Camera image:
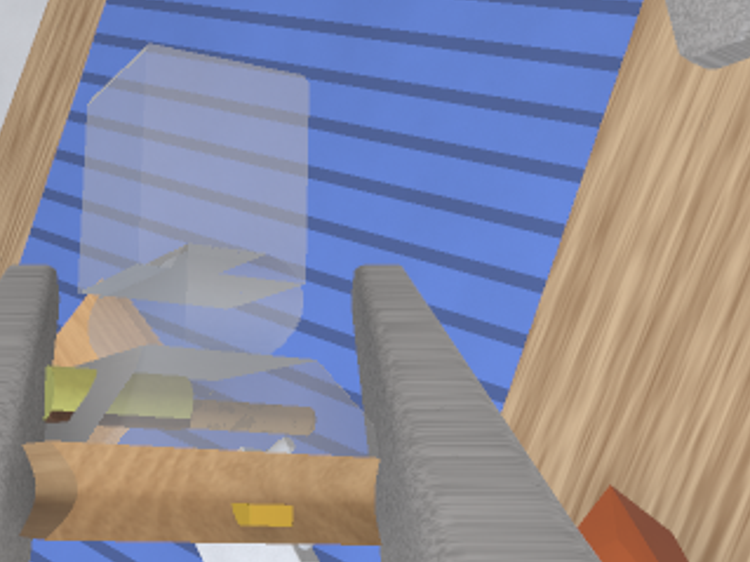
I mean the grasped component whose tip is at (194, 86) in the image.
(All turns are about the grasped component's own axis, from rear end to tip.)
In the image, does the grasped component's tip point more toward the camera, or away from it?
Away
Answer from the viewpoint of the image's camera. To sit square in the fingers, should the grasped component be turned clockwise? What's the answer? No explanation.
No
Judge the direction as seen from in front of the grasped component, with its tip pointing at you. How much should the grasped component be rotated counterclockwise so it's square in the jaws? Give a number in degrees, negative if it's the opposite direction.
-24.4
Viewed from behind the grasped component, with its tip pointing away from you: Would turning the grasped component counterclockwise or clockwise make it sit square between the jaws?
Counterclockwise
